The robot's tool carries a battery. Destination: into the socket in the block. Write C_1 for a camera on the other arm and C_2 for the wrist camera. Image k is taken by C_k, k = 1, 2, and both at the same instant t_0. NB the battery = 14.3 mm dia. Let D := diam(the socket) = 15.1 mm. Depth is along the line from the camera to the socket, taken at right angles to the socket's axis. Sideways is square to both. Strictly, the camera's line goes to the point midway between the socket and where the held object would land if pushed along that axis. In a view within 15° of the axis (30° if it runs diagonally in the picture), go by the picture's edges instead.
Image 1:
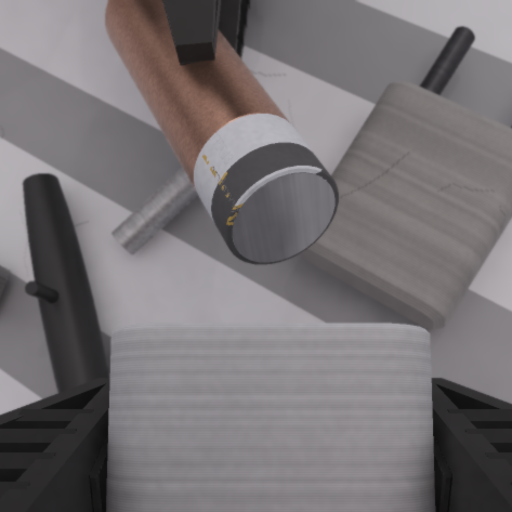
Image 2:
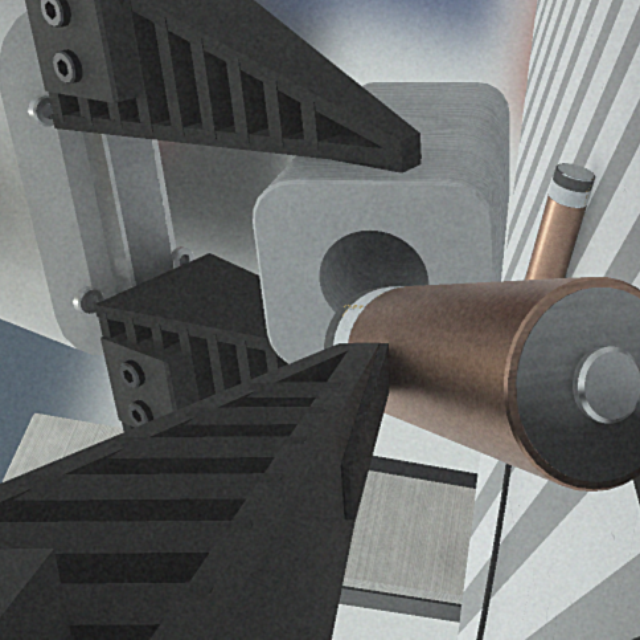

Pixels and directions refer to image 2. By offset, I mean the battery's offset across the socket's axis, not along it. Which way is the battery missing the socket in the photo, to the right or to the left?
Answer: It's missing it to the right.

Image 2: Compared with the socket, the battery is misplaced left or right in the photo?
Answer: Right

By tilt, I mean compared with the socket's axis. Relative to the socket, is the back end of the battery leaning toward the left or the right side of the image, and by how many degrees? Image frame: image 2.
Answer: Toward the right side, 15.9 degrees

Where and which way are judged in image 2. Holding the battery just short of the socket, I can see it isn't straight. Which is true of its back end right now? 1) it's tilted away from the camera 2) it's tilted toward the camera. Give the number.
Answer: 2

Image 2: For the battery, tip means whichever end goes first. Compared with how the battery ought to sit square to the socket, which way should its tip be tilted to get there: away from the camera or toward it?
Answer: Toward it
